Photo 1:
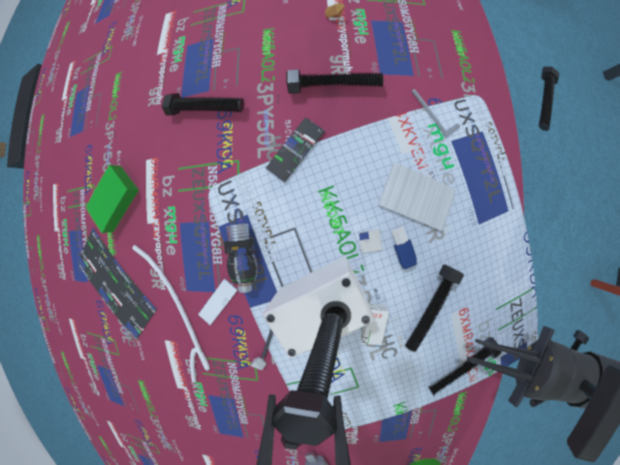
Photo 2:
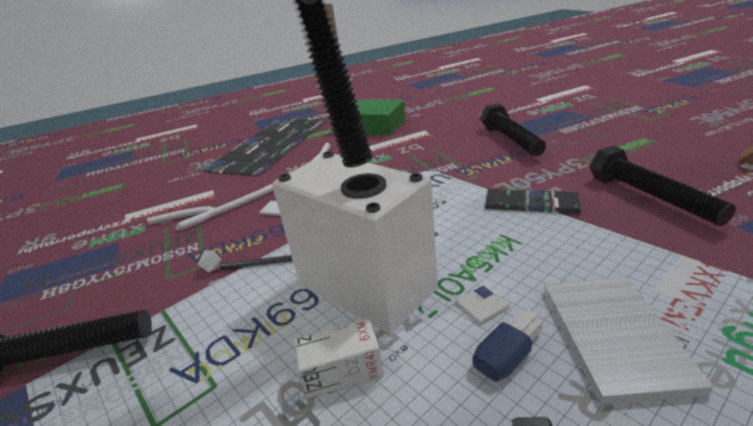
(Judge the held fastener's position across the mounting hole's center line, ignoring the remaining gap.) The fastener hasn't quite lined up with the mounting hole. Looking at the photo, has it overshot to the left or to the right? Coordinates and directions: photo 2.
It has overshot to the left.
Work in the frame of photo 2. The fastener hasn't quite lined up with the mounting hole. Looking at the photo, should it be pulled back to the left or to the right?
It should be pulled back to the right.
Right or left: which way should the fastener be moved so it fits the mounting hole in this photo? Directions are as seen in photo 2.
right
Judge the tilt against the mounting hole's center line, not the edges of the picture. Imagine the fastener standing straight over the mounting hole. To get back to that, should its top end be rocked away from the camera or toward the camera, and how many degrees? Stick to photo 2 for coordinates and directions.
Toward the camera, 4.9 degrees.
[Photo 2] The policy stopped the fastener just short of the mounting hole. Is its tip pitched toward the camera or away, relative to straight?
Its tip is pitched toward the camera.
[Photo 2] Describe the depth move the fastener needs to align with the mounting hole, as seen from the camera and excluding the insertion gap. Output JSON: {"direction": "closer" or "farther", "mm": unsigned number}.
{"direction": "closer", "mm": 2.2}
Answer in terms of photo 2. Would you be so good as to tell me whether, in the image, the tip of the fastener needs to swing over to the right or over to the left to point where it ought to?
It needs to swing 7.9° over to the left.
